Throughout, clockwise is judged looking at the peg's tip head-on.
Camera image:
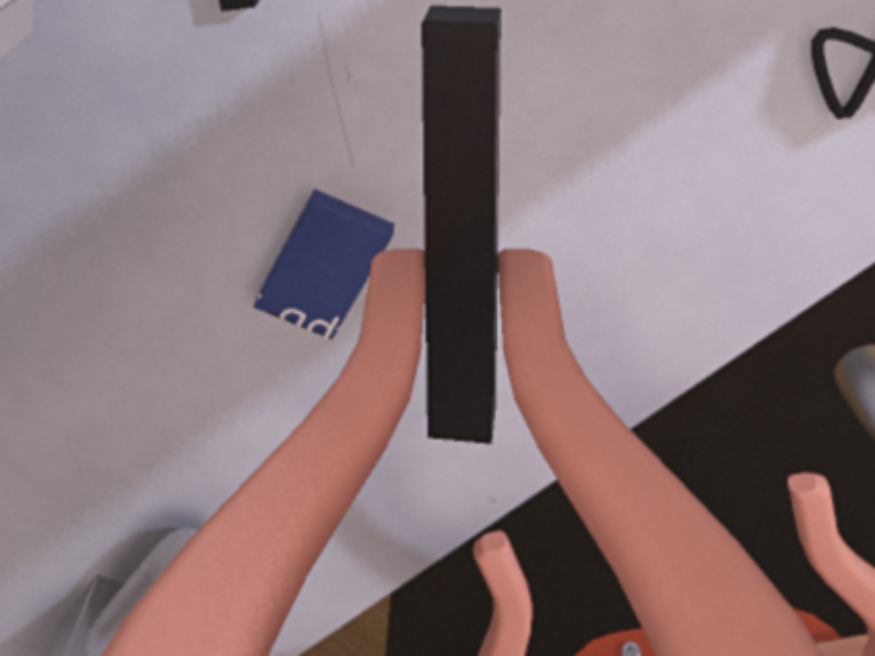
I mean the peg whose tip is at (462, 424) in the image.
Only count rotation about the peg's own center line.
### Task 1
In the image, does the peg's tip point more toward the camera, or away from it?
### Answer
away
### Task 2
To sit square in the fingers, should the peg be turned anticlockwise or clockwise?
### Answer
clockwise
